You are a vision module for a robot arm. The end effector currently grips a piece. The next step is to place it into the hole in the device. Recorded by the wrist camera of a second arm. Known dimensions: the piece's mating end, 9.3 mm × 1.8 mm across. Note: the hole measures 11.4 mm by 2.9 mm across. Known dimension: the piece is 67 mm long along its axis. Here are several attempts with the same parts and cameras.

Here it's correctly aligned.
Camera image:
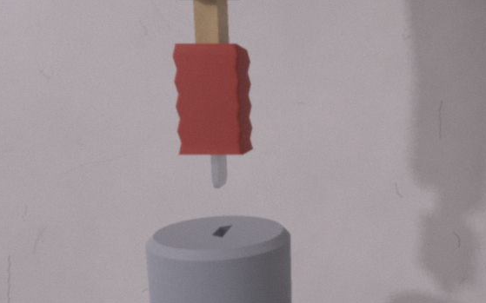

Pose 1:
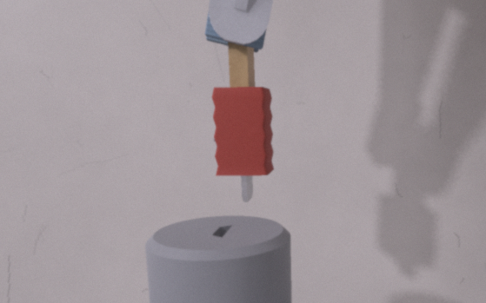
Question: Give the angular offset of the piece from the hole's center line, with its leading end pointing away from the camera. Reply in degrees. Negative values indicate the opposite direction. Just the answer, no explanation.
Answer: -1
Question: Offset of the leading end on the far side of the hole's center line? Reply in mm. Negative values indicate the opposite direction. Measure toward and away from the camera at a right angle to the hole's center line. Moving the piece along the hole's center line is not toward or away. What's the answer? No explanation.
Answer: 22.9
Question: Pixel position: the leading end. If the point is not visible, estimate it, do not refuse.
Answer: (247, 200)
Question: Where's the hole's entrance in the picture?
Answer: (221, 230)
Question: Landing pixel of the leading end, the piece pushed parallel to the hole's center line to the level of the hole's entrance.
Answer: (247, 209)
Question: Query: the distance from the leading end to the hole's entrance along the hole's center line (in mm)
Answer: 2.8

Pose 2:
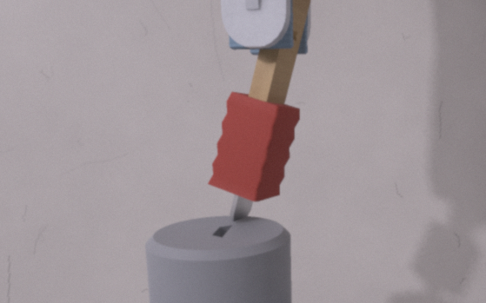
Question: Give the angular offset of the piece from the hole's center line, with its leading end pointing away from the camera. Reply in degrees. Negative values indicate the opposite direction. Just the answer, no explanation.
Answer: 6
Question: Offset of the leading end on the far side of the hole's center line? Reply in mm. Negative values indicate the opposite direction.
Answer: 9.9
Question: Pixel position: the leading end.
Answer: (238, 218)
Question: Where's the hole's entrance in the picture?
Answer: (221, 230)
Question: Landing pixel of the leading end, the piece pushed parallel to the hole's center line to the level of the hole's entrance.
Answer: (238, 220)
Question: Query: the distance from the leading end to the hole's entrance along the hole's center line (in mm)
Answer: 0.5

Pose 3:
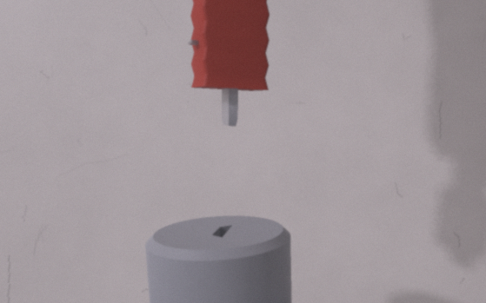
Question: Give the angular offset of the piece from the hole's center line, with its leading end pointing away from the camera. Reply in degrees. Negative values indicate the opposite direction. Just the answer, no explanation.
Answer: 0
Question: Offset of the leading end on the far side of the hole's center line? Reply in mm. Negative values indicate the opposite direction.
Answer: -2.8
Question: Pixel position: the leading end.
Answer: (228, 125)
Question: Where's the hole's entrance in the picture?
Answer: (221, 230)
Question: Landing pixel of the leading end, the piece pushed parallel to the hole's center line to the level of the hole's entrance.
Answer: (233, 233)
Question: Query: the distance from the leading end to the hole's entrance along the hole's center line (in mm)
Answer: 26.0

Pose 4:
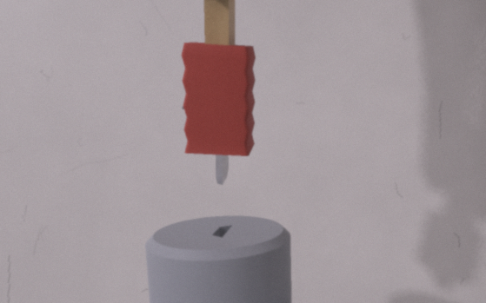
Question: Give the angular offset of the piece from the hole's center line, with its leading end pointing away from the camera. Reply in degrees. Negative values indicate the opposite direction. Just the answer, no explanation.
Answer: 8
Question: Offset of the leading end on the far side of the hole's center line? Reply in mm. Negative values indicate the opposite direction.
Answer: 2.8
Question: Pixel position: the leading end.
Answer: (222, 180)
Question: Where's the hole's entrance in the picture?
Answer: (221, 230)
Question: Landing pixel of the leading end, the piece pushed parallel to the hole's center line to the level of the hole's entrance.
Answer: (224, 227)
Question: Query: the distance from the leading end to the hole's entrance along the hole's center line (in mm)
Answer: 12.2

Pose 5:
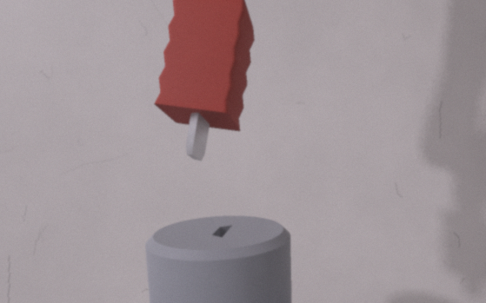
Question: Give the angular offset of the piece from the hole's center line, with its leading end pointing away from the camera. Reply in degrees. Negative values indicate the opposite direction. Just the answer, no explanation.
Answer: -15
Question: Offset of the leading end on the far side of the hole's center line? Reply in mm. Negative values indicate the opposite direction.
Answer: -14.9
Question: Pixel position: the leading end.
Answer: (193, 157)
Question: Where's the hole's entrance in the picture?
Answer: (221, 230)
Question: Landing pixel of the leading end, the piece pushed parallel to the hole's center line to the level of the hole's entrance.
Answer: (198, 250)
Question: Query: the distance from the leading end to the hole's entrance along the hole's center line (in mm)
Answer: 20.2

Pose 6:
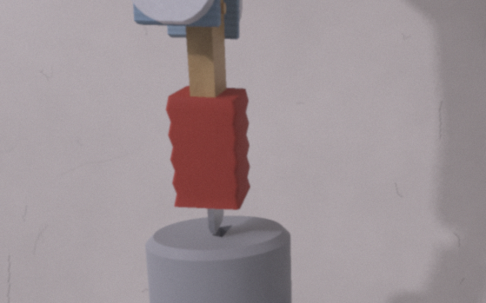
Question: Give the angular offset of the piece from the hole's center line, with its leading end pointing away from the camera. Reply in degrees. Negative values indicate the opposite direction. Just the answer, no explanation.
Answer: 12
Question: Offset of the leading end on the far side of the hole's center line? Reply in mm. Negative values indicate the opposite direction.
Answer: -2.5
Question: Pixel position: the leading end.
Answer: (216, 227)
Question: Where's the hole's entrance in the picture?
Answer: (221, 230)
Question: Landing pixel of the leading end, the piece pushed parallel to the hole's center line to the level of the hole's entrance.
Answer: (216, 234)
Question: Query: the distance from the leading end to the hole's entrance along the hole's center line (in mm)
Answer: 1.6

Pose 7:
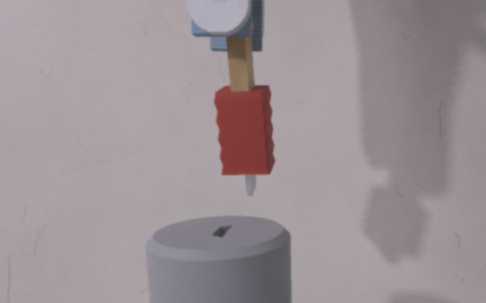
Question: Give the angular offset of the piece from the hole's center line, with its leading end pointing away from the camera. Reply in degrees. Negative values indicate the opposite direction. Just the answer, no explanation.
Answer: 10
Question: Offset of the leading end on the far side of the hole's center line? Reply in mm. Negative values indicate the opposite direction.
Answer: 32.3
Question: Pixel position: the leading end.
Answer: (251, 192)
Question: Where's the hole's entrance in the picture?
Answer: (221, 230)
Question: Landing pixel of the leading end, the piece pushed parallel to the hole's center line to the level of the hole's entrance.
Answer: (251, 202)
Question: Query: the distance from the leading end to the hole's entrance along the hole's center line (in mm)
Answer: 3.3
